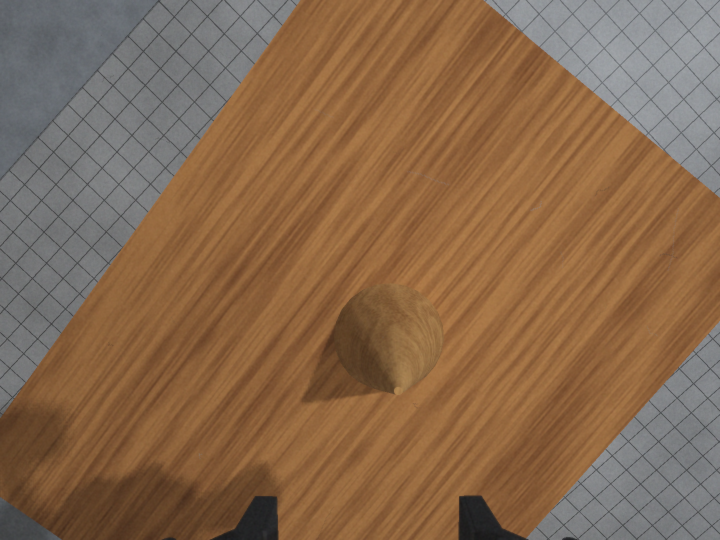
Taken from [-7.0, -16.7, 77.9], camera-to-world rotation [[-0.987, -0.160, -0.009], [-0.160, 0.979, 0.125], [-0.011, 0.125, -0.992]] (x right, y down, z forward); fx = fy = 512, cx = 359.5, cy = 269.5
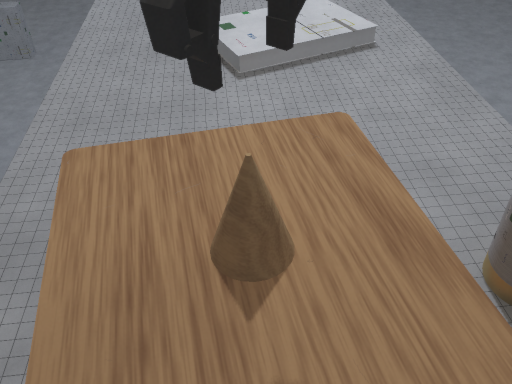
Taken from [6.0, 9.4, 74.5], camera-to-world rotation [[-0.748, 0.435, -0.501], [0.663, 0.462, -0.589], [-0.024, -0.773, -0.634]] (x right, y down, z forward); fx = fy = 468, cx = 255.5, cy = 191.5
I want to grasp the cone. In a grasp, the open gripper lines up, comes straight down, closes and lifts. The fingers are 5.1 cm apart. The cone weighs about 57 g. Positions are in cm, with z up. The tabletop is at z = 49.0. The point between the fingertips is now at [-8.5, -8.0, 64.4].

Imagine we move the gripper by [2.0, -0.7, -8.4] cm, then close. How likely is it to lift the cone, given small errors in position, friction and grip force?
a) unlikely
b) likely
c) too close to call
a
